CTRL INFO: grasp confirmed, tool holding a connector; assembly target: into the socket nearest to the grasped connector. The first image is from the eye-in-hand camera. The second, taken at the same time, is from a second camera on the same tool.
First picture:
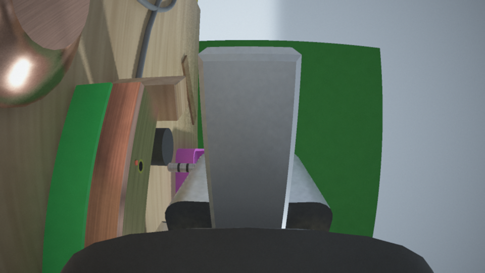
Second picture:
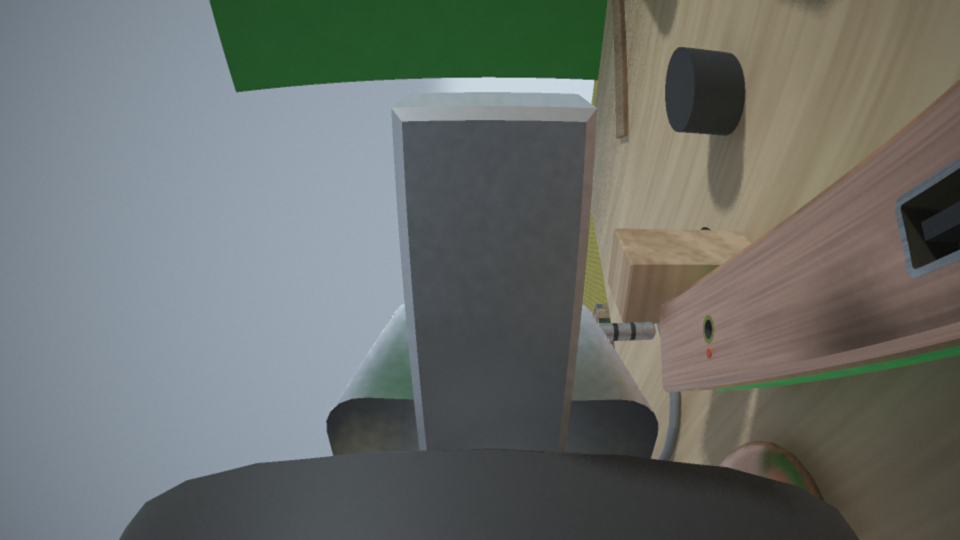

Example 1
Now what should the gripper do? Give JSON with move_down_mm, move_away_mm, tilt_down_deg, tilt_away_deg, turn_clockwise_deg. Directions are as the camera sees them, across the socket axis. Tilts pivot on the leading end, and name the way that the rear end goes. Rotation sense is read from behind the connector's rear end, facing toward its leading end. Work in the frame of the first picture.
{"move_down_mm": 0.0, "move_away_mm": 0.0, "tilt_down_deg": 0, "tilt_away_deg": 1, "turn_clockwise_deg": 0}
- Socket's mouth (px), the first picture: (140, 166)
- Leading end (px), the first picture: (168, 167)
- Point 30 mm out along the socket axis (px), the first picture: (213, 168)
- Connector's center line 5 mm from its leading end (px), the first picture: (180, 167)
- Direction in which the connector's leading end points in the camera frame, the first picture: [-1.00, -0.01, 0.04]
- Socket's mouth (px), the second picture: (708, 329)
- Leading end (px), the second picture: (653, 330)
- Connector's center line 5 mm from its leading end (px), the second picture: (629, 331)
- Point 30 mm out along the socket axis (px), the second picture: (564, 332)
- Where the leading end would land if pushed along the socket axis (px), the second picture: (708, 329)
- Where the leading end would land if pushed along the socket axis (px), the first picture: (140, 166)
